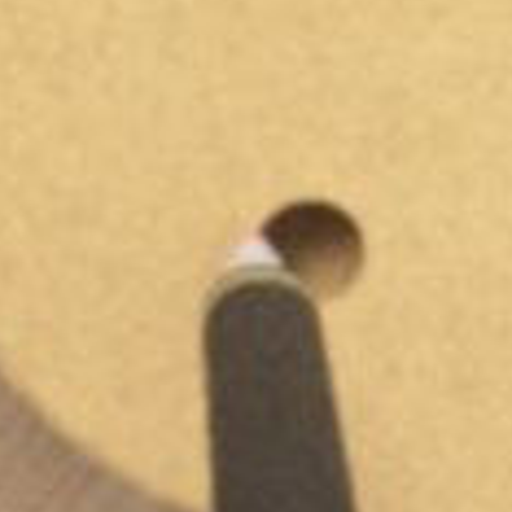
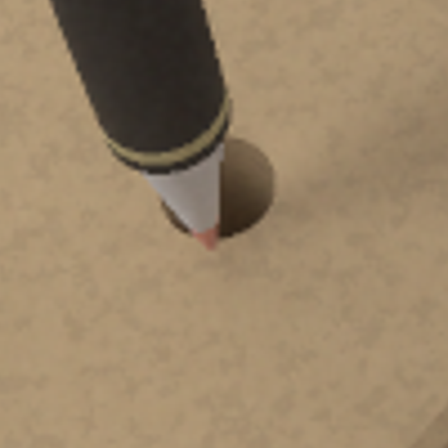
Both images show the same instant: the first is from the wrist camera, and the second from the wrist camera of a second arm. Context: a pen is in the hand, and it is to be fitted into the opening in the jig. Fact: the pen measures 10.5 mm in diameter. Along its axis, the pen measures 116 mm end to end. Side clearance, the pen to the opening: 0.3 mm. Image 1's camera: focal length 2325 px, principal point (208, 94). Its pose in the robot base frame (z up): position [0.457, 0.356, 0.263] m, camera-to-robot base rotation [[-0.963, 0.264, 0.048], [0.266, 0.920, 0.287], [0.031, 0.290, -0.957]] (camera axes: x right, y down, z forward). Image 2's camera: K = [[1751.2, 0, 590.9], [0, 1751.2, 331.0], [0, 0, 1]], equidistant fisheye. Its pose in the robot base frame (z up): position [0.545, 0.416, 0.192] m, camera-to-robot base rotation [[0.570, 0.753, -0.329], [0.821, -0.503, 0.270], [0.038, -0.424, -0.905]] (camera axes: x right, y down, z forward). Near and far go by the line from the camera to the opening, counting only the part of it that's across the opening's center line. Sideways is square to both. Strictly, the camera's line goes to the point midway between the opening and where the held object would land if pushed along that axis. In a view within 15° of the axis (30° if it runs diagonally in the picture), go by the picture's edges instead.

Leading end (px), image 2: (211, 245)
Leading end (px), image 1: (249, 234)
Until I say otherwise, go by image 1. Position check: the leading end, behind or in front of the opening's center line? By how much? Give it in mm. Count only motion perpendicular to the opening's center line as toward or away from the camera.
In front, 2.9 mm
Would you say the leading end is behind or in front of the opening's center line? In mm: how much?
In front, 2.9 mm
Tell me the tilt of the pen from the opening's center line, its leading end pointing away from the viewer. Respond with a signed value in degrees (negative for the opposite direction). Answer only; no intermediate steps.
1
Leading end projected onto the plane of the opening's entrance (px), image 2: (211, 246)
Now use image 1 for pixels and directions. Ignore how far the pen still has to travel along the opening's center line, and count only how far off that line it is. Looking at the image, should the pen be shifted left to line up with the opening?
No
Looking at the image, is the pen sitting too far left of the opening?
Yes
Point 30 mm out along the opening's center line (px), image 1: (335, 377)
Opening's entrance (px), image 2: (217, 187)
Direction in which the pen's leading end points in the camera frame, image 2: [-0.03, 0.42, 0.91]
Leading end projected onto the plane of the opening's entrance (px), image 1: (249, 233)
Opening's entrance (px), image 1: (309, 252)
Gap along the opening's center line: 0.2 mm
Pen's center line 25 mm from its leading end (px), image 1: (262, 332)
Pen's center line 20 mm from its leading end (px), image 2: (171, 132)
